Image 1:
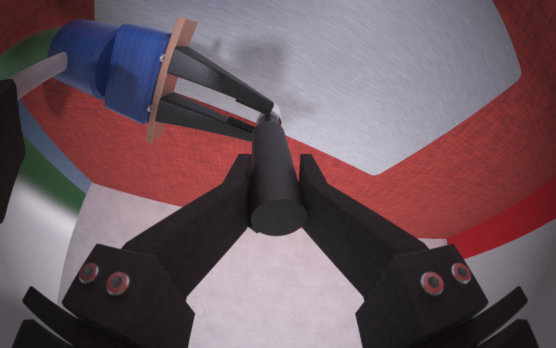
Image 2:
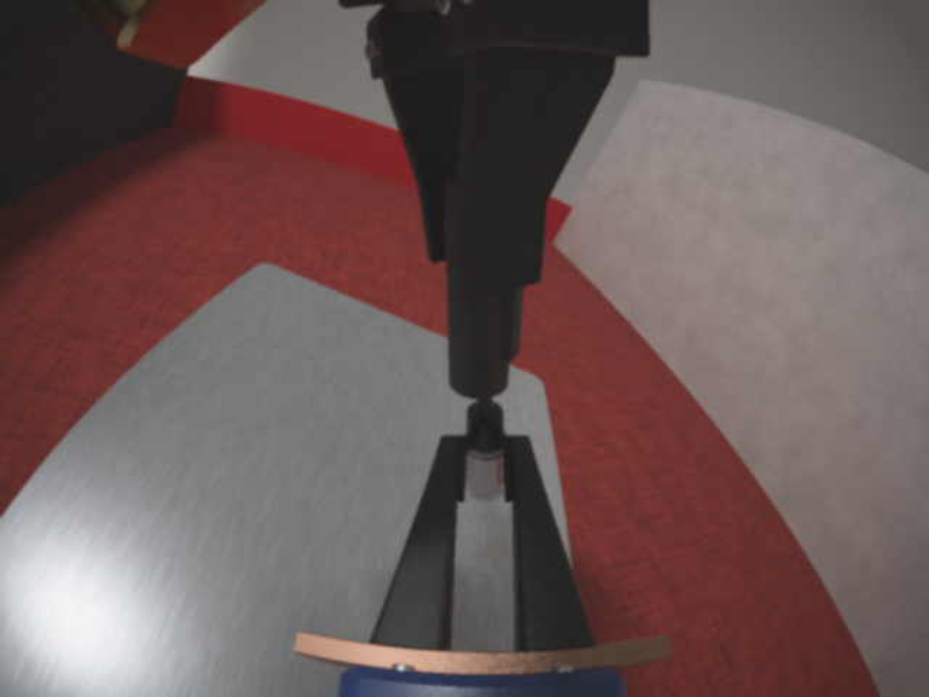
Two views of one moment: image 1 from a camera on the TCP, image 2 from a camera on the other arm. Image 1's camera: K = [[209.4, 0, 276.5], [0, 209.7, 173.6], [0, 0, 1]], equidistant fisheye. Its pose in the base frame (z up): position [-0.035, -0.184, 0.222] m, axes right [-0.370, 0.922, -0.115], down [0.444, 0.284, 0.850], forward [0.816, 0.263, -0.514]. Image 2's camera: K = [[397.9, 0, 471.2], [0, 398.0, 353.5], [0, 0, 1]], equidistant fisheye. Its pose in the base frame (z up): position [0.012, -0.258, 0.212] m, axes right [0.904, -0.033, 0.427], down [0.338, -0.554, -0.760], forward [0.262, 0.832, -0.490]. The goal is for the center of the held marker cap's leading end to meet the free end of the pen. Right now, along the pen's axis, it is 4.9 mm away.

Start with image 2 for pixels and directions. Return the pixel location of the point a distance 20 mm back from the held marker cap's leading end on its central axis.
[479, 320]
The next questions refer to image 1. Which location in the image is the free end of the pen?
[268, 135]
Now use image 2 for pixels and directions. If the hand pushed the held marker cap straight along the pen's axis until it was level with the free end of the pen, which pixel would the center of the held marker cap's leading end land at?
[478, 394]
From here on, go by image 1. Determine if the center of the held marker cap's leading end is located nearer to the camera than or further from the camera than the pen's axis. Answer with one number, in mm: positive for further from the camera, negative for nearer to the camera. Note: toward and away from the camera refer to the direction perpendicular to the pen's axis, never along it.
-1.9
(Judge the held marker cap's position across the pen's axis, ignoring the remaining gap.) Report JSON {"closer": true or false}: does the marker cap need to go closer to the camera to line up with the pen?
{"closer": false}
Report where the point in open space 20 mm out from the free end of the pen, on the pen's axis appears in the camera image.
[268, 152]
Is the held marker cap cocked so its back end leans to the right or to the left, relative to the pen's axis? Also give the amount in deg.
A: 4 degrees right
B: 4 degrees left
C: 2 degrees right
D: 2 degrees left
A
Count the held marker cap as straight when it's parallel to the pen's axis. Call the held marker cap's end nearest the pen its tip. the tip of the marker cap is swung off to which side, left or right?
left
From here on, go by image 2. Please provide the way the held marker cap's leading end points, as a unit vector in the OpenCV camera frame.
[-0.01, 0.86, 0.52]
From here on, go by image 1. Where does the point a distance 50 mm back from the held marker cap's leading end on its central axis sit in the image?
[277, 202]
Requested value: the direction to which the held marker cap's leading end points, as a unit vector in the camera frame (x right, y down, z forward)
[-0.09, -0.60, 0.80]
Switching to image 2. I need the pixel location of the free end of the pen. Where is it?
[484, 392]
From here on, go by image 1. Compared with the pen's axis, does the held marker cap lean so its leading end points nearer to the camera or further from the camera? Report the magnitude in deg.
Nearer, 4 degrees
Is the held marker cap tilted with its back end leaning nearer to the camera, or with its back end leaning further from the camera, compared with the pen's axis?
Further
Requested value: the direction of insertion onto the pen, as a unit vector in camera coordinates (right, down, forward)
[-0.03, -0.54, 0.84]
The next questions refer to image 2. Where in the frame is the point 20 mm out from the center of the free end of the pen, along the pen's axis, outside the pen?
[483, 337]
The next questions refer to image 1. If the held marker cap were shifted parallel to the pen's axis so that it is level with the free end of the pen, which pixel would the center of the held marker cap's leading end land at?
[268, 132]
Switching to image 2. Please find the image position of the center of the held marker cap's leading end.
[478, 381]
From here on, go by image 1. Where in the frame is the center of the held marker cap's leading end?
[268, 136]
